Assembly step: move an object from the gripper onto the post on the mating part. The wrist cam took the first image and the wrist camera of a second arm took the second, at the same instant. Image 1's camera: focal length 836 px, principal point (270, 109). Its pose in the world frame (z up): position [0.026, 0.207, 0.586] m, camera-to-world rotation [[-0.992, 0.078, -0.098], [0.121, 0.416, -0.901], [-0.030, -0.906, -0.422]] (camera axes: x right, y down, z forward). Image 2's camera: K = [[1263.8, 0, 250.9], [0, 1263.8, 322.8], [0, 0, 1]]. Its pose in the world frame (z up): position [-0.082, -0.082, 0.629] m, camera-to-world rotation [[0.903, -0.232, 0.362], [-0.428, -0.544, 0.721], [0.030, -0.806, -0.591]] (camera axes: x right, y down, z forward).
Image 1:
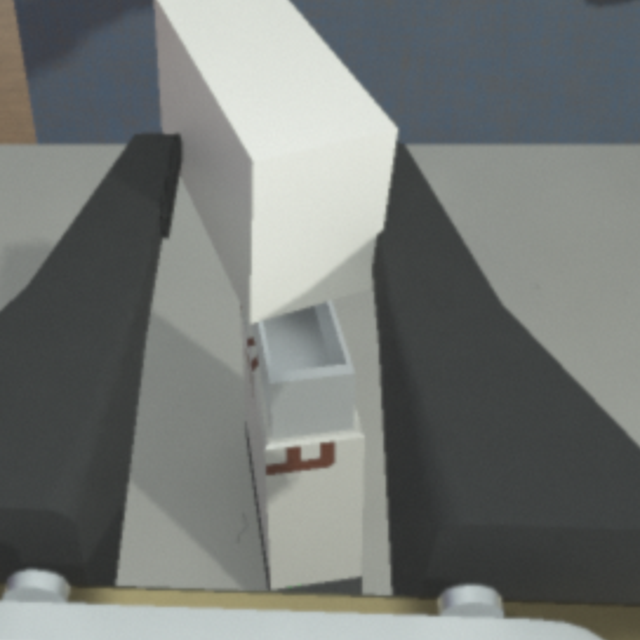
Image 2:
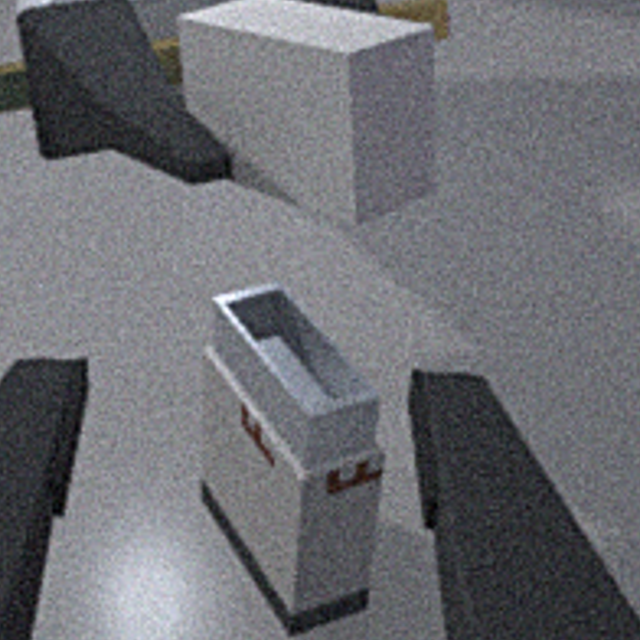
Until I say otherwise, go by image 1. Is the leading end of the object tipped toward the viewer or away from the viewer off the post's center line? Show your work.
If it were straight, the object would be seen about 58° from end-on
It's seen about 48° from end-on
Its top leans 58 - 48 = 10° toward the viewer, so its leading end points away from the viewer
So: away
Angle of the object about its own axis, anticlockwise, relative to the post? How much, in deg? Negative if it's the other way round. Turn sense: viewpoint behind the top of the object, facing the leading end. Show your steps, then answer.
Across its leading end, its midline runs from (200, 221) to (312, 193)
Matched to the post, that would run from (198, 211) to (316, 202)
So it's rolled about 14° anticlockwise
So: 14
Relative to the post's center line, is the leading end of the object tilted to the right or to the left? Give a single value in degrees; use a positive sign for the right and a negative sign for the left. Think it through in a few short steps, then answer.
Leading end at (257, 206)
20 mm back along its center line: (260, 105)
If it were straight, that would be at (252, 93)
The difference has a component of 7.4 px to the right
At about 6.71 px/mm, that's 7.4 / 6.71 = 1.1 mm
Its top leans asin(1.1 / 20) = 3° that way, so its leading end points to the left
So: -3
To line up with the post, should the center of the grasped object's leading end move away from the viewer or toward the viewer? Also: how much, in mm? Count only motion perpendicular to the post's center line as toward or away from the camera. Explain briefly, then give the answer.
Image 1: leading end at (257, 206), post at (293, 304)
Image 2: leading end at (309, 181), post at (293, 344)
Let g be the gap along the axis, d the offset away from image 1's camera, and s the offset to the right in image 1
s ≈ -5.7 mm
In image 1 it looks 15.3 mm out along the axis: 0.79 g + 0.62 d + 0.01 s = 15.3
In image 2 it looks 29.5 mm out along the axis: 0.8 g - 0.56 d - 0.23 s = 29.5
Solving: g = 27.8 mm, d = -10.6 mm
So: 10.6 mm away
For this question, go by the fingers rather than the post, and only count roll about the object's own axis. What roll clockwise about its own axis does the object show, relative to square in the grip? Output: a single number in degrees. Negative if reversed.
-23
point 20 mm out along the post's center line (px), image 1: (291, 212)
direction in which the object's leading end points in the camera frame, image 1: [-0.03, 0.81, 0.58]
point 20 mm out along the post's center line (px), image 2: (298, 254)
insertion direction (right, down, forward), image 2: [-0.03, 0.81, 0.59]
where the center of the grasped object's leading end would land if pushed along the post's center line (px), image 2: (301, 307)
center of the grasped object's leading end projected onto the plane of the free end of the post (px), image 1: (263, 343)
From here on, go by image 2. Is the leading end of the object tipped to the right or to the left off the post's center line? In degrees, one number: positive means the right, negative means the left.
7
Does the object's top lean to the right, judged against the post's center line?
no
